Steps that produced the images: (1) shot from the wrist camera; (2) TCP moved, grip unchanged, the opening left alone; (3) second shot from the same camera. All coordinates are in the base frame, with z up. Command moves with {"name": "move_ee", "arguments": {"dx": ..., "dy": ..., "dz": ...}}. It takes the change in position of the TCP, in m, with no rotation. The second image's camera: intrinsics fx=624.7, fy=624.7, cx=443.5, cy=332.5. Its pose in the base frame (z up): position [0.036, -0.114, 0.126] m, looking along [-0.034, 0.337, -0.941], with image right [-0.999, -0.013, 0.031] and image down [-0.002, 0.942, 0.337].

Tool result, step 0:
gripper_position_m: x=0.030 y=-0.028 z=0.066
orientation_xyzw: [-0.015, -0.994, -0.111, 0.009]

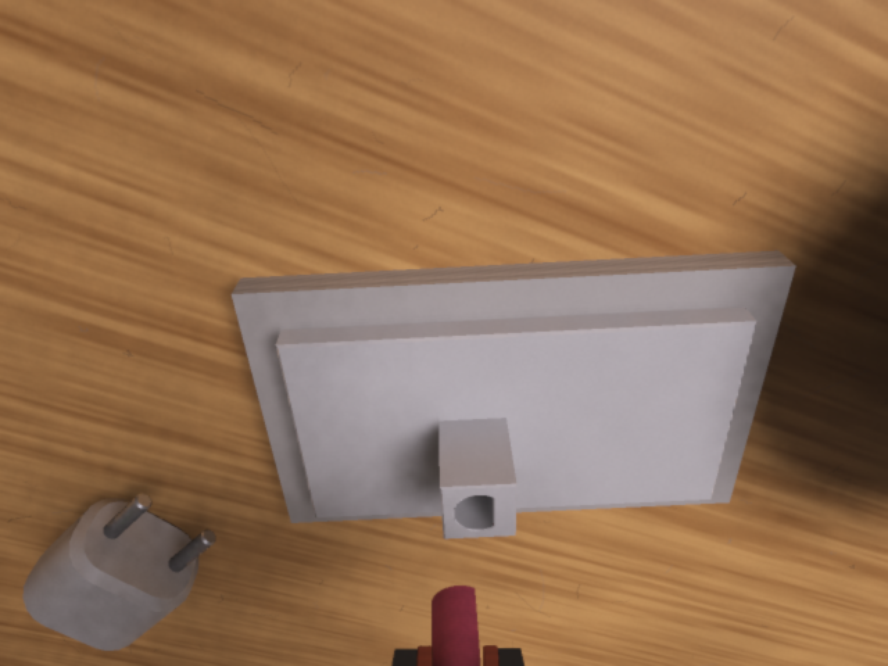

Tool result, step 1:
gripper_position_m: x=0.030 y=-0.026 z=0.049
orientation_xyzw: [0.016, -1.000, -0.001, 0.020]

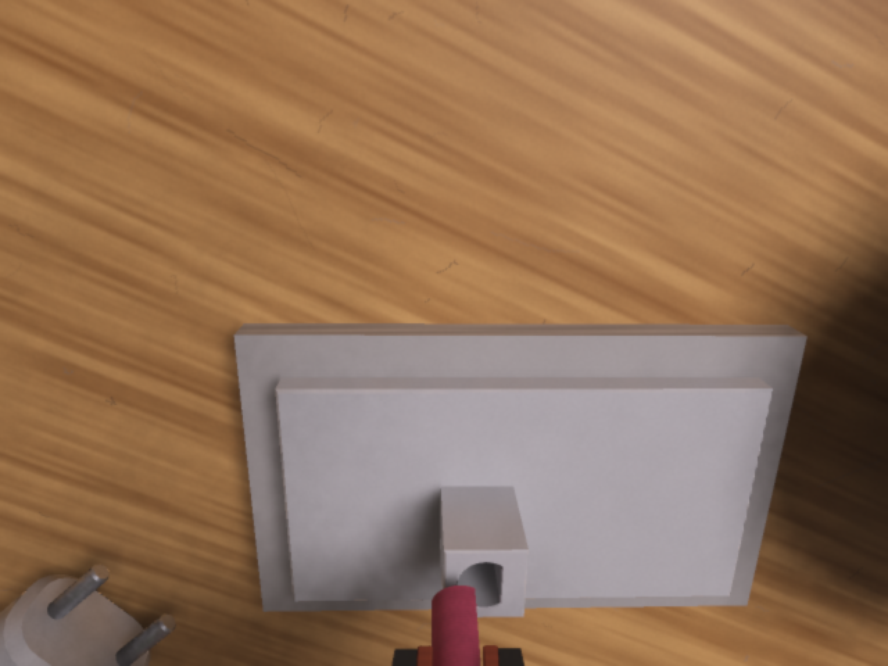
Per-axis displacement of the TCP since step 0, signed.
x=0.000 y=0.002 z=-0.017
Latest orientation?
[0.016, -1.000, -0.001, 0.020]
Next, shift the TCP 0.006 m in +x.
{"name": "move_ee", "arguments": {"dx": 0.006, "dy": 0.000, "dz": 0.000}}
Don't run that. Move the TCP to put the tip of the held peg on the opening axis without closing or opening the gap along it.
{"name": "move_ee", "arguments": {"dx": -0.005, "dy": -0.002, "dz": 0.000}}
